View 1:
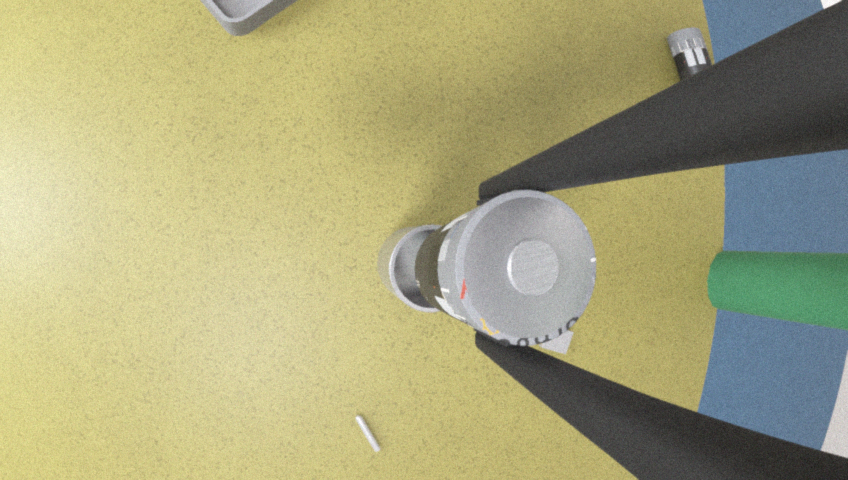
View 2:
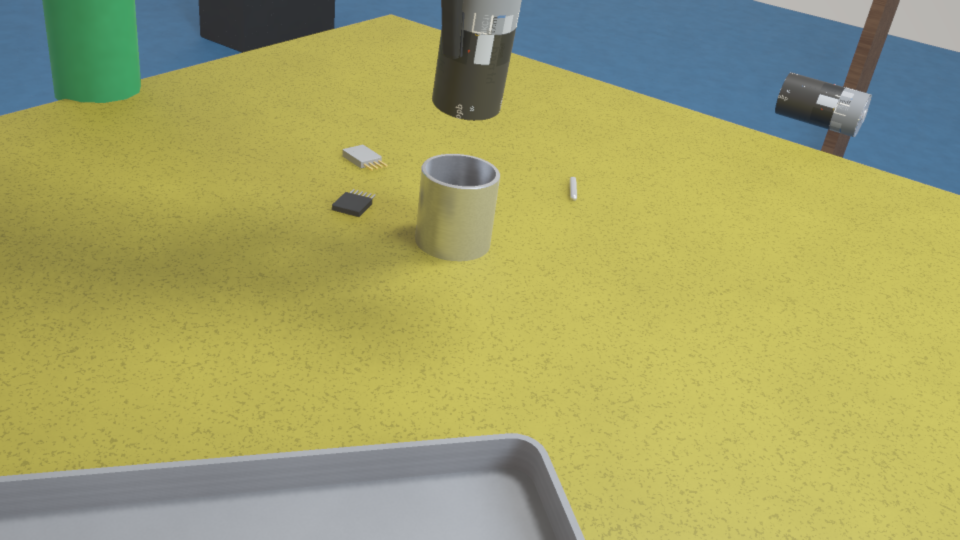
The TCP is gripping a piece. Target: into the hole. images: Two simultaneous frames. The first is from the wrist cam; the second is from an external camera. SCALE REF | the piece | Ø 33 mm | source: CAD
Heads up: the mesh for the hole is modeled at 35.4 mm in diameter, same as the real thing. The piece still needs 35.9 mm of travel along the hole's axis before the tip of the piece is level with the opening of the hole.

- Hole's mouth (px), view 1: (433, 269)
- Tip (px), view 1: (460, 269)
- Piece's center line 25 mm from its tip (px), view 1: (481, 268)
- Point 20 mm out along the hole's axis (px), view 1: (447, 273)
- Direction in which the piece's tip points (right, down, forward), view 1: [-0.15, 0.09, 0.98]
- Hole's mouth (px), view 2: (460, 170)
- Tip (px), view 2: (466, 103)
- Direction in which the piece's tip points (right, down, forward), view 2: [-0.15, 0.78, 0.61]
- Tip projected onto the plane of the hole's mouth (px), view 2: (458, 172)
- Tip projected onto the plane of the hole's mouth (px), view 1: (433, 262)
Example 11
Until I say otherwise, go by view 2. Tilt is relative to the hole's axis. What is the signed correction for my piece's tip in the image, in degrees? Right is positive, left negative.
3°
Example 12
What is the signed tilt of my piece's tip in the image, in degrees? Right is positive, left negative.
-3°
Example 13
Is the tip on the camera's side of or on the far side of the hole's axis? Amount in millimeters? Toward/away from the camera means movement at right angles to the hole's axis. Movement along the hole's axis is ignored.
2.6 mm to the camera's side
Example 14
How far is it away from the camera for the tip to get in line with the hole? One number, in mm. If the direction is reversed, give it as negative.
2.6
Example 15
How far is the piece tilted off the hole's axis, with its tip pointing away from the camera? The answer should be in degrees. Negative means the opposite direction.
7
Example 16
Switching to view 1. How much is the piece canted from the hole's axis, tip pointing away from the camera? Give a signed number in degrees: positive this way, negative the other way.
6
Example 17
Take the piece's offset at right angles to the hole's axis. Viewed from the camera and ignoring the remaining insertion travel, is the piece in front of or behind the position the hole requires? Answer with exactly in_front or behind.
in_front
